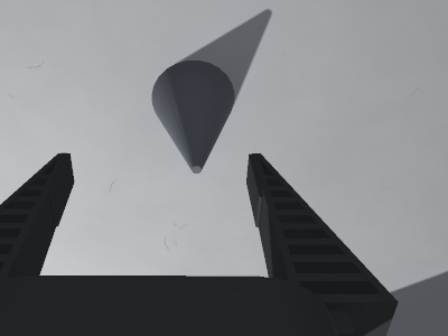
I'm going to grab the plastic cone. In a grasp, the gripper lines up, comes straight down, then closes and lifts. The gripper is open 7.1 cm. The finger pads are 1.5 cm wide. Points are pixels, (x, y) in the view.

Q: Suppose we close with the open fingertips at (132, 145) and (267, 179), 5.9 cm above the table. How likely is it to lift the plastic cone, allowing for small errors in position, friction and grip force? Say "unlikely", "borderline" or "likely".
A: likely
